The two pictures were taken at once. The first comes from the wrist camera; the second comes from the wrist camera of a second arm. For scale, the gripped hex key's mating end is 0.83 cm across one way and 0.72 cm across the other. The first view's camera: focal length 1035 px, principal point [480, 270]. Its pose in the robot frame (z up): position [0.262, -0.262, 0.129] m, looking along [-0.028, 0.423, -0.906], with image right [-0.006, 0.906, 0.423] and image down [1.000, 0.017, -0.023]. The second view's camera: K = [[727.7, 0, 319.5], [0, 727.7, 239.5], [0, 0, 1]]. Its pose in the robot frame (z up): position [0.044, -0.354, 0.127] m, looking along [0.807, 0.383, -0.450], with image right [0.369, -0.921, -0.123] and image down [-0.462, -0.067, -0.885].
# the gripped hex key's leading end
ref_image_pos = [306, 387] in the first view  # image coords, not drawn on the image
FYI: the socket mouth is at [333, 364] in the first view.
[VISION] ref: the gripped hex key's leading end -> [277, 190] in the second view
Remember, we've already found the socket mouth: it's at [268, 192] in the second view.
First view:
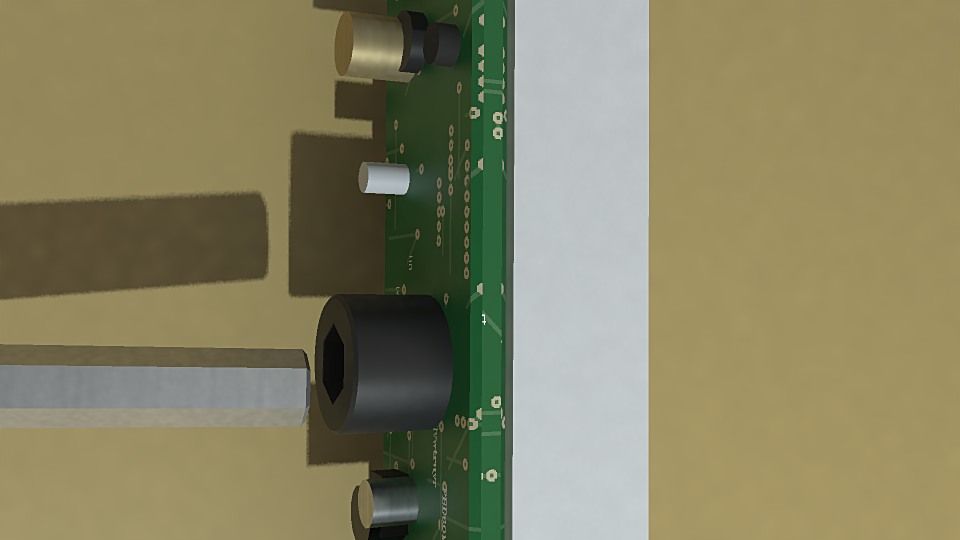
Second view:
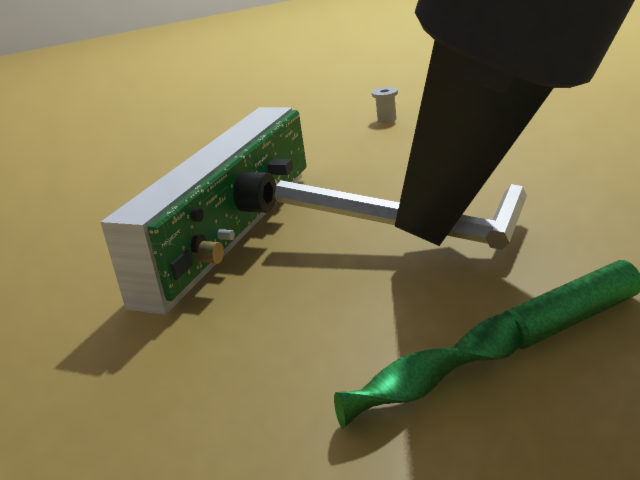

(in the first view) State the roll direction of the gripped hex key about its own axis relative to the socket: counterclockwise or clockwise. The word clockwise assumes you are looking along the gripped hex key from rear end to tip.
counterclockwise
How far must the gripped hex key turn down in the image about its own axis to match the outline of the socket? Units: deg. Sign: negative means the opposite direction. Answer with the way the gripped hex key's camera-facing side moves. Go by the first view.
4
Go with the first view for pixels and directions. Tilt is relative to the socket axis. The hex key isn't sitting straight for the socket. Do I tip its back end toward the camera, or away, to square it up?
Toward
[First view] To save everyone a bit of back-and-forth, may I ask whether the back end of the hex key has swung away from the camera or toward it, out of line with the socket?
Away
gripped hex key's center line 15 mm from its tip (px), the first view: [160, 386]
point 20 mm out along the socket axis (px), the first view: [141, 368]
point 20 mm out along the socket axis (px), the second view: [316, 195]
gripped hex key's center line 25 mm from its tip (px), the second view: [338, 202]
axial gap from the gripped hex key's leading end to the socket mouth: 3 mm
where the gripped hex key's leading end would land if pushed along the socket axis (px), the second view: [271, 190]
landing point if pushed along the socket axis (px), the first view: [332, 386]
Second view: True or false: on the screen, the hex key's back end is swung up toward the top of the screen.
False
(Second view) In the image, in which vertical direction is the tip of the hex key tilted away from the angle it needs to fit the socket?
Up
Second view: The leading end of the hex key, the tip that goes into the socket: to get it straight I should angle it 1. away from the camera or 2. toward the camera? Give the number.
1
